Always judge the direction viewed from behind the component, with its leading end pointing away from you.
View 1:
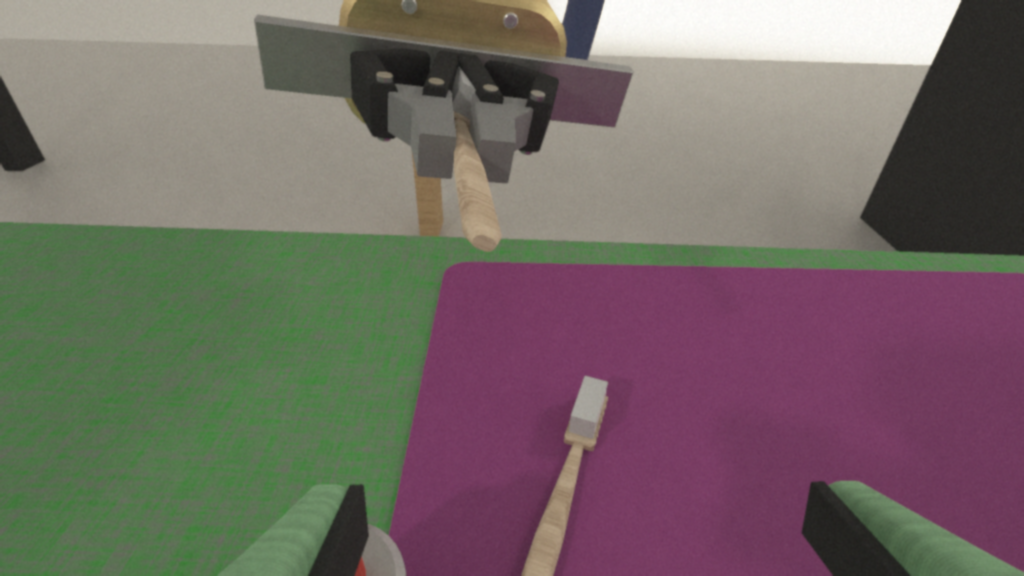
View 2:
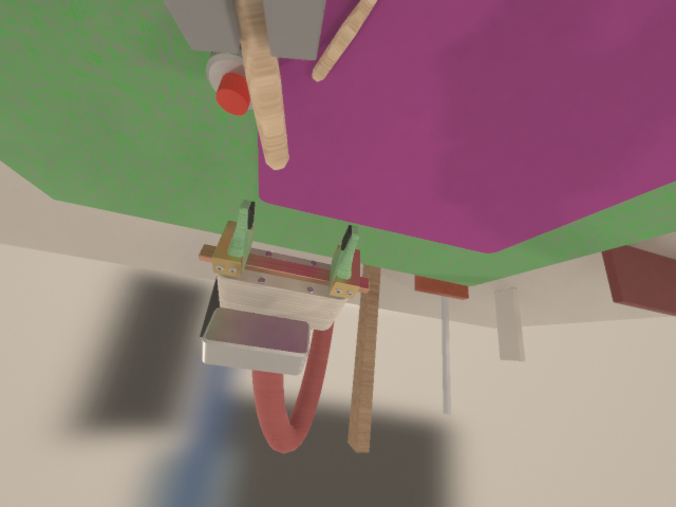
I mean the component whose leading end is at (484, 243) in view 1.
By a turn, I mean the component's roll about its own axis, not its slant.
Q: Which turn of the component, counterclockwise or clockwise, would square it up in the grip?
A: Clockwise
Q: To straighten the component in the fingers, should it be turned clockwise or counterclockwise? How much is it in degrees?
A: 22° clockwise
